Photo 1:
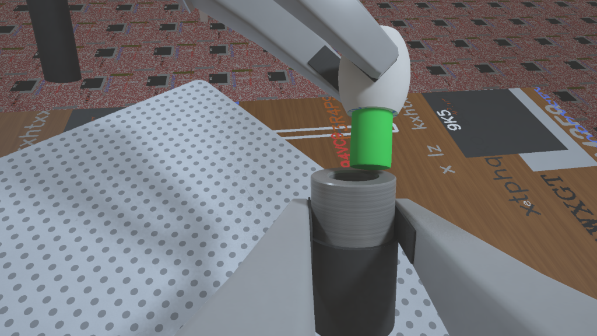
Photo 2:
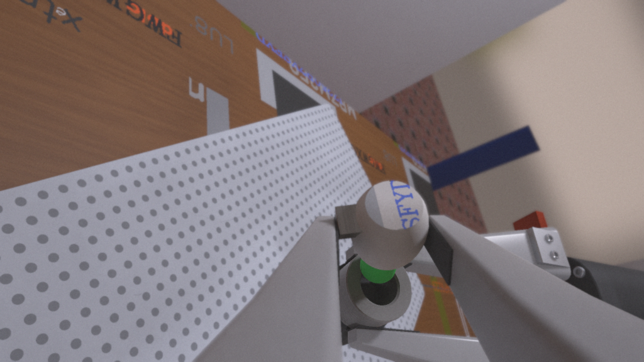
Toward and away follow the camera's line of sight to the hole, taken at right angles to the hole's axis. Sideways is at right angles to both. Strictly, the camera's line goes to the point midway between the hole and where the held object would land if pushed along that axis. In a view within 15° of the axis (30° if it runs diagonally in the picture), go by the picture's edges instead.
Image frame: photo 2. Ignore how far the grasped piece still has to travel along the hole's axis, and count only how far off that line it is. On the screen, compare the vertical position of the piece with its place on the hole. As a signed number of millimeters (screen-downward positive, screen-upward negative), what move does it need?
+5 mm
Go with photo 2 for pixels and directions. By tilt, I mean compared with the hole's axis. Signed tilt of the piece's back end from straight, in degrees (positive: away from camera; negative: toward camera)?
-13°
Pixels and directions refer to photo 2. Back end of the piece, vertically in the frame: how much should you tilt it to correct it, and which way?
14°, down
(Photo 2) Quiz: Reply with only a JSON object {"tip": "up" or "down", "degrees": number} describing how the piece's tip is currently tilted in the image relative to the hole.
{"tip": "down", "degrees": 14}
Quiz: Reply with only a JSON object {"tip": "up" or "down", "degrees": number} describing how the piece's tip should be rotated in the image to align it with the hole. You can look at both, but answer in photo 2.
{"tip": "up", "degrees": 14}
